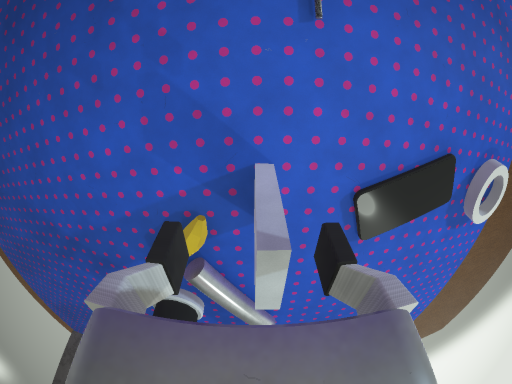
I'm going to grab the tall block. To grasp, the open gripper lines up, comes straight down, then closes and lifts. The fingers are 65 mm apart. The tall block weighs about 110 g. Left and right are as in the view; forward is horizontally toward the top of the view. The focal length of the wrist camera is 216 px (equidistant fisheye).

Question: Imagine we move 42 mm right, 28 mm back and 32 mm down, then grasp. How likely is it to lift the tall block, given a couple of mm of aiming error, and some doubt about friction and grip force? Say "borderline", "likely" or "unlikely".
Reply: unlikely

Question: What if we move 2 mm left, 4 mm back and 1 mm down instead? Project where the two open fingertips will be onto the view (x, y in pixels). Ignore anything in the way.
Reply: (183, 243) and (311, 245)

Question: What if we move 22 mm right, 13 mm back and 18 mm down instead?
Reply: (233, 236) and (340, 235)

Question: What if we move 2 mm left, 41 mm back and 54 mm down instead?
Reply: (209, 232) and (290, 232)

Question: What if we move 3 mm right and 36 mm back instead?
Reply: (203, 283) and (310, 283)
